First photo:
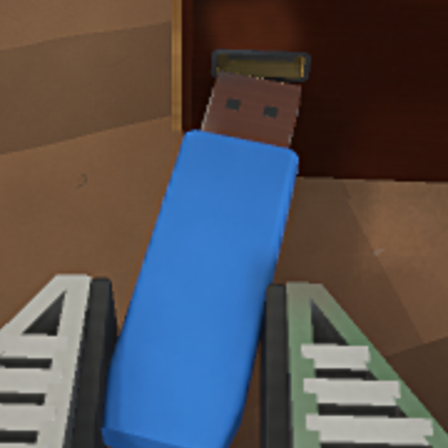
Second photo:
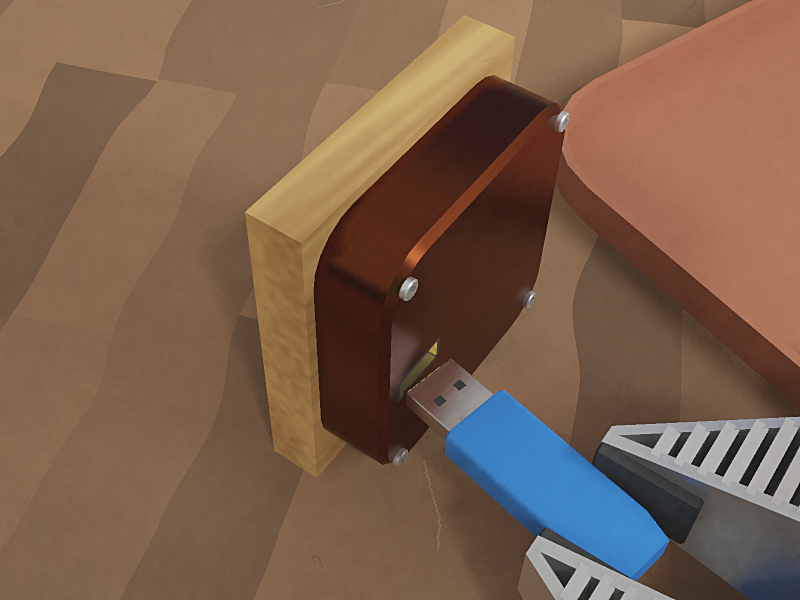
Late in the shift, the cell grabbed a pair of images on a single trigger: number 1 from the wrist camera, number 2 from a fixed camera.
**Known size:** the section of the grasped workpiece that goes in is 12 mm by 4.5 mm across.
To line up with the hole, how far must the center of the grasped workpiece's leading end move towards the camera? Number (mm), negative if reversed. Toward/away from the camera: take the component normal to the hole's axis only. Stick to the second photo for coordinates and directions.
+2
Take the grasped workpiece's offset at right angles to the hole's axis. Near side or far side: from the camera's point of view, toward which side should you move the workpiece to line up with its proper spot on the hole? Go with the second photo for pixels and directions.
Near side
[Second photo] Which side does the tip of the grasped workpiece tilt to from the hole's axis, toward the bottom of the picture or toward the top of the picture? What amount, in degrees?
up, 10°
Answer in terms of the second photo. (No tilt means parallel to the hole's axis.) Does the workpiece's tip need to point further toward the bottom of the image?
Yes
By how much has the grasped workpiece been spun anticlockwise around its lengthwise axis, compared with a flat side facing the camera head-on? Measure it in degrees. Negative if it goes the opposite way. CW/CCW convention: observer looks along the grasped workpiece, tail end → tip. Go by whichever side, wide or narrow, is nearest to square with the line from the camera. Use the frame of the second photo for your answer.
-27
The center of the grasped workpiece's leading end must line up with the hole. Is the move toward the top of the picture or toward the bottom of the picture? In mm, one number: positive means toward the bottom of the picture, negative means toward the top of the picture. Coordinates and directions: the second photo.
-1
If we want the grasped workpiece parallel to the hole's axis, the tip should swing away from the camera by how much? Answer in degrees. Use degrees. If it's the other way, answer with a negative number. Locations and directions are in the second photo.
-6
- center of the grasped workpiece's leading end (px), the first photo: [259, 87]
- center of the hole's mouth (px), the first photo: [260, 65]
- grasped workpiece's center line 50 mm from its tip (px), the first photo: [166, 427]
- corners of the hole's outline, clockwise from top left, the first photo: [217, 52], [305, 56], [302, 78], [216, 75]
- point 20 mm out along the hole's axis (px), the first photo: [260, 183]
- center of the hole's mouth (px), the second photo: [418, 369]
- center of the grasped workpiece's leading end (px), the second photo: [428, 381]
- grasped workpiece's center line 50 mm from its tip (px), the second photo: [631, 559]
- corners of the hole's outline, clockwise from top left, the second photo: [437, 340], [436, 355], [400, 398], [400, 383]
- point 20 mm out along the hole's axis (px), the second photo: [508, 420]
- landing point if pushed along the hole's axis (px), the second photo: [418, 375]
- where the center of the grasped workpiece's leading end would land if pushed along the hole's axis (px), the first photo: [259, 75]
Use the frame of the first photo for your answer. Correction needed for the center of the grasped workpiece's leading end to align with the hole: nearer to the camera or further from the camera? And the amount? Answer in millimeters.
nearer, 2 mm
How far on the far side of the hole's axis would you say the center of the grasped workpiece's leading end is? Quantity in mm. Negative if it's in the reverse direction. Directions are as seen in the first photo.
+2
